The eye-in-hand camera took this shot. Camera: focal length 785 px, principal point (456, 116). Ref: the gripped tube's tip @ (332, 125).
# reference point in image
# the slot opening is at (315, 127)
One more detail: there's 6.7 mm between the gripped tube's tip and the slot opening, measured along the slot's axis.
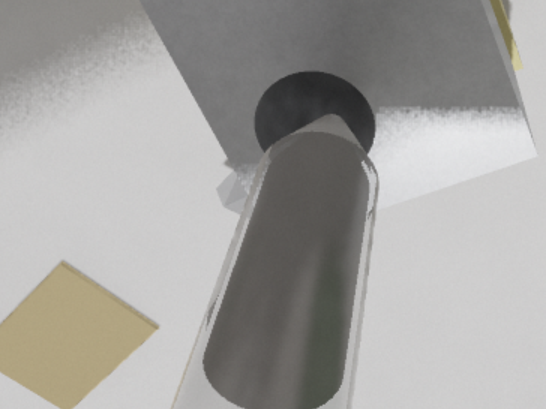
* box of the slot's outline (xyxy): [254, 71, 375, 179]
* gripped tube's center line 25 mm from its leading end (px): (308, 222)
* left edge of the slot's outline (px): (255, 111)
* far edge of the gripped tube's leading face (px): (328, 136)
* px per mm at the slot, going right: 5.9
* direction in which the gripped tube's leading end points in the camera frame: [-0.01, -0.51, 0.86]
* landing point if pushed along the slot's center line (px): (336, 108)
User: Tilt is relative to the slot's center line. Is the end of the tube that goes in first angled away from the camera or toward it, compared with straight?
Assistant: toward
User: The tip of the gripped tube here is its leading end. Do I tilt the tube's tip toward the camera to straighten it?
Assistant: No.
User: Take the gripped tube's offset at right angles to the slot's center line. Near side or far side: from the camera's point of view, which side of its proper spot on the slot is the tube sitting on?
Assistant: Near side
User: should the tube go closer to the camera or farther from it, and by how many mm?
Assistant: farther from the camera, 4.4 mm
